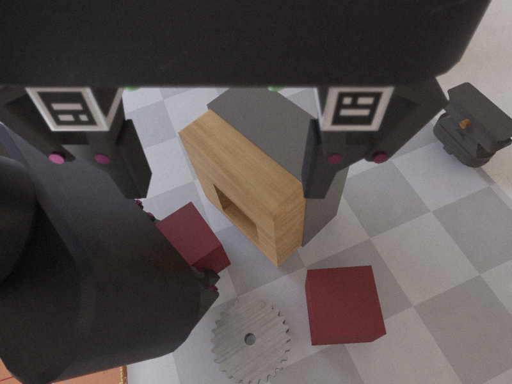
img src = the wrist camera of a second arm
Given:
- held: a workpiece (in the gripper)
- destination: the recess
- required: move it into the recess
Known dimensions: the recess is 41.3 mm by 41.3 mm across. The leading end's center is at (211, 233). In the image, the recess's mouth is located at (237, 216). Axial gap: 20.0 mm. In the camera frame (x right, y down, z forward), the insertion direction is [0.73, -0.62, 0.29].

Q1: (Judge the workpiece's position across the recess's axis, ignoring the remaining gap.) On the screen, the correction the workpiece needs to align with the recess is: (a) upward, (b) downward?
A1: (b) downward
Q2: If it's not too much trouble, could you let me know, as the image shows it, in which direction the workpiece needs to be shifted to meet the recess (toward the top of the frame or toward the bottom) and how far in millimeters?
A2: Toward the bottom of the frame, 3 mm
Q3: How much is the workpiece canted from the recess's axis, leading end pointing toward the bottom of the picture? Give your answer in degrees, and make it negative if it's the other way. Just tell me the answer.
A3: 7
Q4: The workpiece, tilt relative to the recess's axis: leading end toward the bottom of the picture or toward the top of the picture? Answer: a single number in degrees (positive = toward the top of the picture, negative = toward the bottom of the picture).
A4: -7
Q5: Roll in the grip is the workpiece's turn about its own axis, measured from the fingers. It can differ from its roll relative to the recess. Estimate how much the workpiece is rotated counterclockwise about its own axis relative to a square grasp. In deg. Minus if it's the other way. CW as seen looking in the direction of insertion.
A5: -4
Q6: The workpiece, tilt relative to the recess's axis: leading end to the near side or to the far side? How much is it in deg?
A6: 3° to the near side
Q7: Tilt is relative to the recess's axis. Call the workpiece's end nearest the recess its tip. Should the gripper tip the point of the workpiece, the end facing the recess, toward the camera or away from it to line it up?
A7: Away from it
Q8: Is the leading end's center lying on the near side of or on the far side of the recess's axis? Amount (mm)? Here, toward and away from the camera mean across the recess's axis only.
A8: Hard to tell from this view: somewhere between 1 mm to the far side and 15 mm to the far side. I'd look again from closer, or from another side.
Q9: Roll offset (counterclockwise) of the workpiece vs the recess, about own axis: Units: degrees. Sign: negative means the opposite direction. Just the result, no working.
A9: 1
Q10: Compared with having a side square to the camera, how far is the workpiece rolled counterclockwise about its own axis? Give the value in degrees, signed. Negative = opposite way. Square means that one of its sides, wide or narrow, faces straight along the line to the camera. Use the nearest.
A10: 26
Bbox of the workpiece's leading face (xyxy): [191, 201, 231, 264]
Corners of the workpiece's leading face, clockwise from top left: (191, 201), (221, 243), (231, 264), (203, 225)
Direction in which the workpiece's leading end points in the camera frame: [0.81, -0.54, 0.23]
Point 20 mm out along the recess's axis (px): (215, 236)
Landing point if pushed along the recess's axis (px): (233, 214)
